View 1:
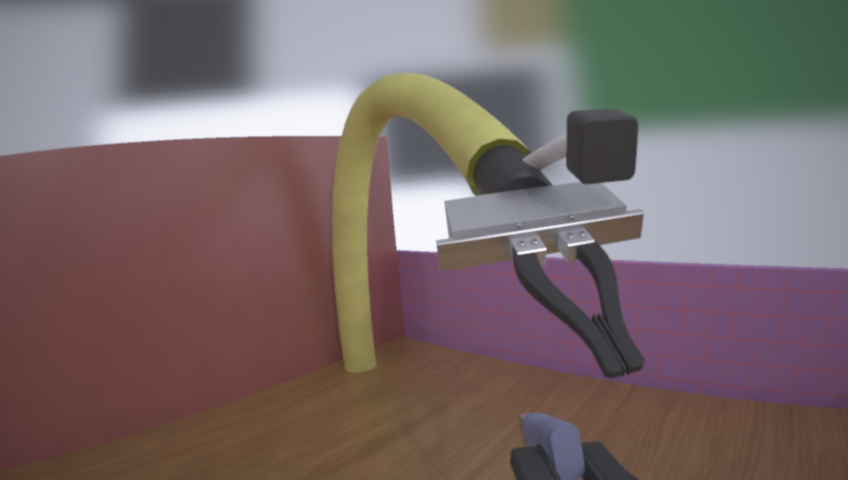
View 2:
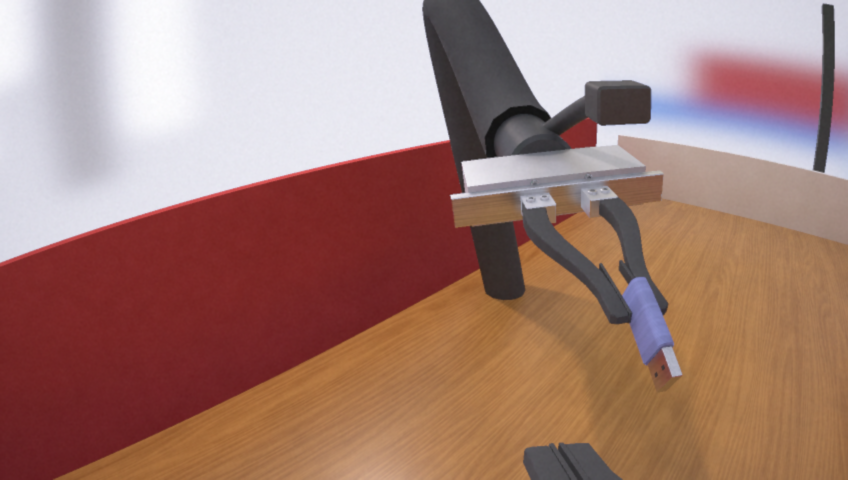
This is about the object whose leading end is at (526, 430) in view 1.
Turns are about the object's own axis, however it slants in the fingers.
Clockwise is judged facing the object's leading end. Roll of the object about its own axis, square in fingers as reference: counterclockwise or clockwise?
Clockwise
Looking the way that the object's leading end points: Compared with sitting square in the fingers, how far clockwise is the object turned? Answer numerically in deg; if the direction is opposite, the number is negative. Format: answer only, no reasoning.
-11.2
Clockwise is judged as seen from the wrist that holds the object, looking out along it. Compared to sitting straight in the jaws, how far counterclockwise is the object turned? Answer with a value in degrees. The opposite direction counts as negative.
11.2
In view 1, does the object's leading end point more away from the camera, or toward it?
Away
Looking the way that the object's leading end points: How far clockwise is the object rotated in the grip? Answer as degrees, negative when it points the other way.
-11.2
